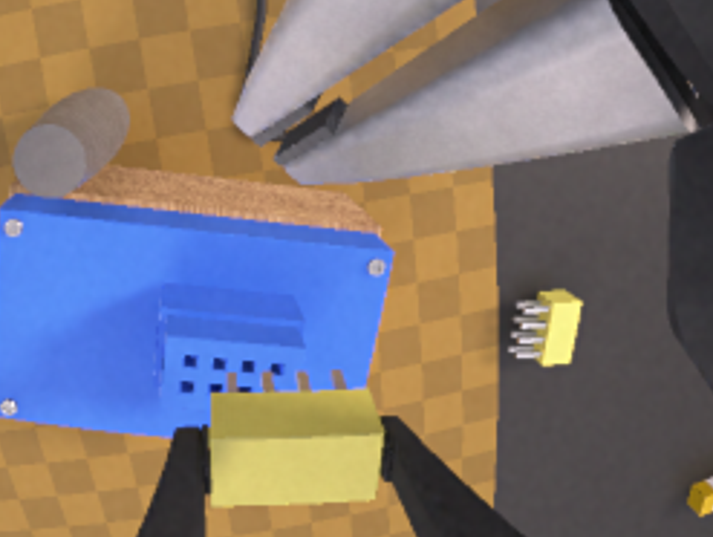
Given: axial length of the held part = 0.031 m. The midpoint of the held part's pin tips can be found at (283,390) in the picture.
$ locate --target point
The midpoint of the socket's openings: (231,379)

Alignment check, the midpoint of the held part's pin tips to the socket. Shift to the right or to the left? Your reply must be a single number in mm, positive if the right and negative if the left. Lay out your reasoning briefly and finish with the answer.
Leading end at (283,390), socket at (231,379)
Gap along the axis ≈ 29.6 mm
Pushed straight in, it lands at (268,338)
Its miss has a component of 44.5 px to the right
Scale that way ≈ 3.67 px/mm
Offset = 44.5 / 3.67 = 12.1 mm
=> -12.1
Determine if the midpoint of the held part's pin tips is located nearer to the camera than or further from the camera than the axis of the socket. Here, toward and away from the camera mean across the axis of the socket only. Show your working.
Leading end at (283,390), socket at (231,379)
Gap along the axis ≈ 29.6 mm
Pushed straight in, it lands at (268,338)
Its miss has a component of 31.5 px nearer to the camera
Scale that way ≈ 3.26 px/mm
Offset = 31.5 / 3.26 = 9.7 mm
=> Nearer
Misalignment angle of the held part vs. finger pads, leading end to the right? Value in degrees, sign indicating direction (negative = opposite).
3
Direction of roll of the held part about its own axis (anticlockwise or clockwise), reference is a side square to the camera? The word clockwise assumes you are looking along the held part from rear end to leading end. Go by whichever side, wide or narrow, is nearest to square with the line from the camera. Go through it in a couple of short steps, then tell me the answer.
Across its leading end, its midline runs from (226,391) to (339,388)
Square to the camera, that would run from (227,399) to (339,380)
So it's rolled about 9° clockwise
=> Clockwise
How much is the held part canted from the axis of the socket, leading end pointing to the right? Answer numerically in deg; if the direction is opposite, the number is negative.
4
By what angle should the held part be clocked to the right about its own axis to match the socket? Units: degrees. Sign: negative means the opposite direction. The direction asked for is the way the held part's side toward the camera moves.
8
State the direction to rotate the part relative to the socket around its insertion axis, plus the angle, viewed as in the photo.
clockwise, 8°
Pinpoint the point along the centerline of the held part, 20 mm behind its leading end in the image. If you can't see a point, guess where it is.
(291,440)
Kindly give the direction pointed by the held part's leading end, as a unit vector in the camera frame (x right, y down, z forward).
[0.00, -0.28, 0.96]
